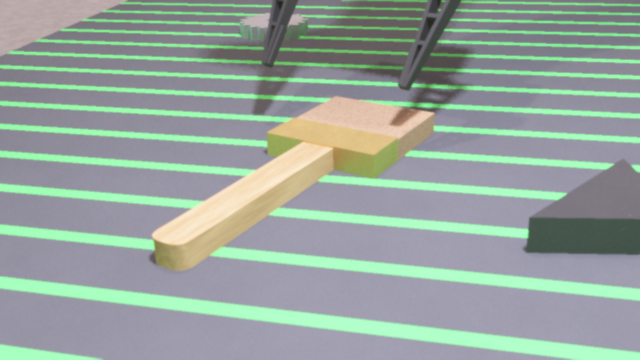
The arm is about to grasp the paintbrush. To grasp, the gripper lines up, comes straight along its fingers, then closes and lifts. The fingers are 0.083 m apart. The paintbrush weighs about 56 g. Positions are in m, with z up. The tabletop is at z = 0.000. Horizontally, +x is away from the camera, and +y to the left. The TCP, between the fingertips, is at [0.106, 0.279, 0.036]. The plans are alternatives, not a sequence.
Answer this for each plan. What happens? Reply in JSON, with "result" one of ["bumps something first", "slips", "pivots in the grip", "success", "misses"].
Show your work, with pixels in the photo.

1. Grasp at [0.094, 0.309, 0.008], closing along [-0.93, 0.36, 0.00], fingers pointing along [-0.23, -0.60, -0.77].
Open fingertips: [243, 163] and [305, 110]
Their height above the table: 0.008 m
Way in: clear.
The fingers overlap it by 0.004 m from their tips.
They meet a corner or a slope.
That's too steep for friction to hold.
Answer: {"result": "slips"}

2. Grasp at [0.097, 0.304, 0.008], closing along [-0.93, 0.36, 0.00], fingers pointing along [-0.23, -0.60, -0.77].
Open fingertips: [253, 160] and [313, 107]
Their height above the table: 0.008 m
Way in: clear.
The fingers overlap it by 0.006 m from their tips.
They meet a corner or a slope.
That's too steep for friction to hold.
Answer: {"result": "slips"}

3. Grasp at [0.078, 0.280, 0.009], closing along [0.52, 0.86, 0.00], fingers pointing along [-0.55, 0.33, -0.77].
Open fingertips: [266, 128] and [403, 155]
Their height above the table: 0.009 m
Way in: clear.
The fingers overlap it by 0.007 m from their tips.
Width at the pads: 0.064 m
Once gripped, the pads press on it head-on.
Weight: about 56 g
Center of mass: [321, 153]
The pads can hold that.
Answer: {"result": "success"}

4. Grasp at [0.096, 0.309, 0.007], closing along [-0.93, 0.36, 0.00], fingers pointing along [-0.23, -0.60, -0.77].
Open fingertips: [244, 163] and [306, 109]
Their height above the table: 0.007 m
Way in: clear.
The fingers overlap it by 0.004 m from their tips.
They meet a corner or a slope.
That's too steep for friction to hold.
Answer: {"result": "slips"}

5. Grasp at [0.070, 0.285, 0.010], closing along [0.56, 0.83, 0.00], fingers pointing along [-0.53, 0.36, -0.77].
Open fingertips: [257, 132] and [391, 163]
Their height above the table: 0.010 m
Way in: clear.
The fingers overlap it by 0.007 m from their tips.
Width at the pads: 0.064 m
Once gripped, the pads press on it head-on.
Weight: about 56 g
Center of mass: [321, 153]
The pads can hold that.
Answer: {"result": "success"}
